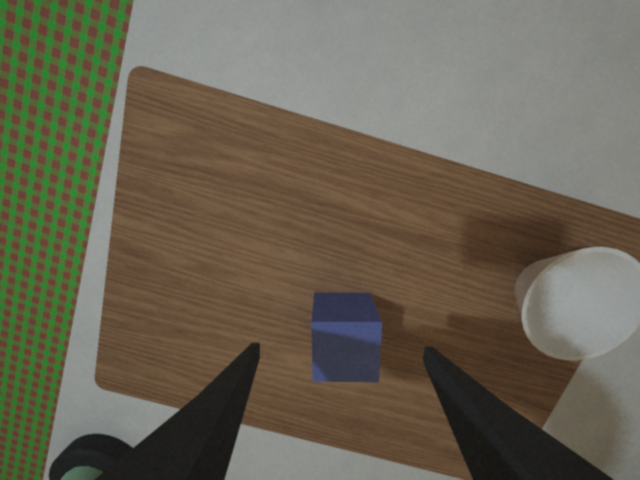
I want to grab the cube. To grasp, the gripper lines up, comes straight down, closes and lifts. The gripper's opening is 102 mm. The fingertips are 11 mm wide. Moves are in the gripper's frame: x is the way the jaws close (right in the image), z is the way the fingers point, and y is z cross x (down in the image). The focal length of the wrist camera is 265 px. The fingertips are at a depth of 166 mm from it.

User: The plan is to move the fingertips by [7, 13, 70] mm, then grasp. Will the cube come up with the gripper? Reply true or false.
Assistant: true

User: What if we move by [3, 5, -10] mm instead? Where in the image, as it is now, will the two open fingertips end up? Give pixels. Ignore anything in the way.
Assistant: [261, 367] and [434, 372]

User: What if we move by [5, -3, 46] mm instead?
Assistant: [279, 309] and [409, 312]
